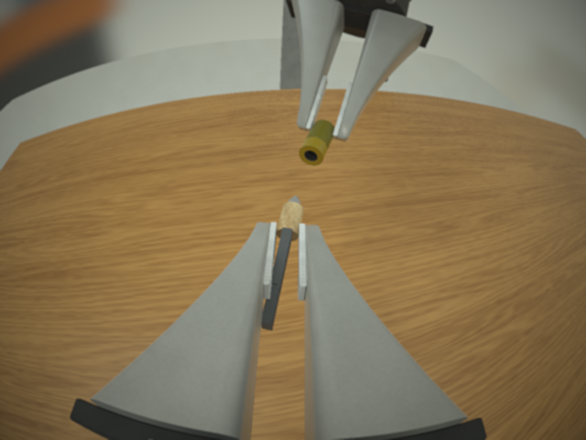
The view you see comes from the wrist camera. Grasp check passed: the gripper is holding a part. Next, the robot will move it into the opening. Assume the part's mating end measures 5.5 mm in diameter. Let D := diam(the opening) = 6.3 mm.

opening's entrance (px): (310, 155)
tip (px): (295, 197)
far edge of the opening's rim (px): (308, 160)
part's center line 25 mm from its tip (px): (284, 247)
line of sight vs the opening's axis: 44°
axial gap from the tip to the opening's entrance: 24.2 mm
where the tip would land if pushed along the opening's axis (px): (313, 161)
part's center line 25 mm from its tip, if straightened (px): (273, 245)

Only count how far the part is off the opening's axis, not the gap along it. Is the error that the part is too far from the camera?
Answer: Yes

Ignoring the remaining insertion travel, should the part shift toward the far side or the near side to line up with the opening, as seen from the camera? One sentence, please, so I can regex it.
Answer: It should shift toward the near side.

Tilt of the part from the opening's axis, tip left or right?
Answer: left

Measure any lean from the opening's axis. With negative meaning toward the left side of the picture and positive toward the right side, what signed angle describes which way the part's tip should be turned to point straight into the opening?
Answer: +10°

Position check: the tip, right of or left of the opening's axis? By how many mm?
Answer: 2.1 mm right

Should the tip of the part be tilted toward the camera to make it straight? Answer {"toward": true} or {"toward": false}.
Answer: {"toward": true}

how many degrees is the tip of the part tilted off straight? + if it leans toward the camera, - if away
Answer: -4°
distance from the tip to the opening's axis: 3.4 mm
